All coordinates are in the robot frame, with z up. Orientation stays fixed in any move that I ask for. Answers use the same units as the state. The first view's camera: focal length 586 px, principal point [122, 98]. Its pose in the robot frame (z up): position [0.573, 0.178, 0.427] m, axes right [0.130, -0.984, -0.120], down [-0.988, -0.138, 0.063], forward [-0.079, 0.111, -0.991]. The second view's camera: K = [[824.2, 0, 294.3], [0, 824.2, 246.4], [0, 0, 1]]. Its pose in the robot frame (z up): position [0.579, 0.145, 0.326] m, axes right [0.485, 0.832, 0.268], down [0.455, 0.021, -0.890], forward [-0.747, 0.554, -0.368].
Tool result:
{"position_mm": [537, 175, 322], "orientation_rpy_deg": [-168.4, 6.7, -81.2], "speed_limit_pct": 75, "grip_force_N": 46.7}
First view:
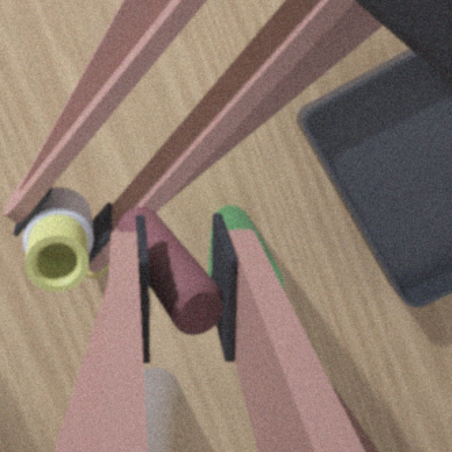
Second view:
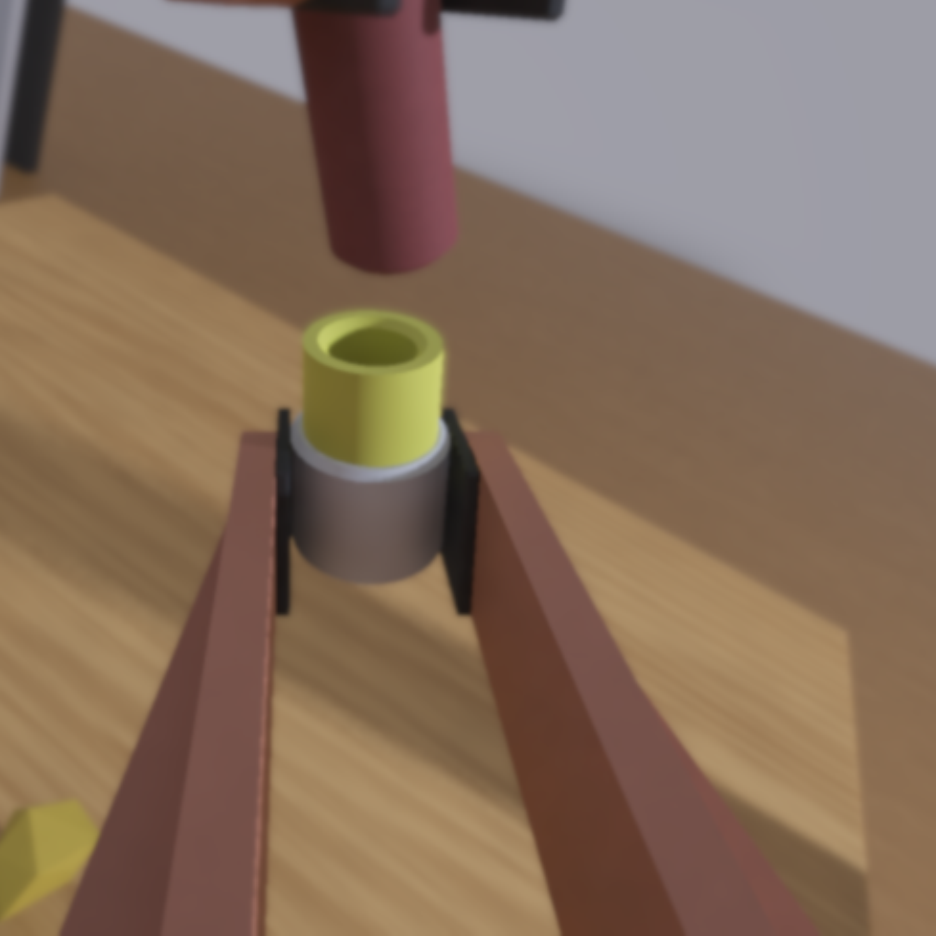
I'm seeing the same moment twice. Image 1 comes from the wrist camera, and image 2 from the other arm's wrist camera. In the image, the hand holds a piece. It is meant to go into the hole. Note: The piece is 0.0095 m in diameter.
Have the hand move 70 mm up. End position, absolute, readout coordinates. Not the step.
[537, 175, 392]

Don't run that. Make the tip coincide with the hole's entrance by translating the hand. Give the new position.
[517, 195, 301]

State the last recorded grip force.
46.7 N
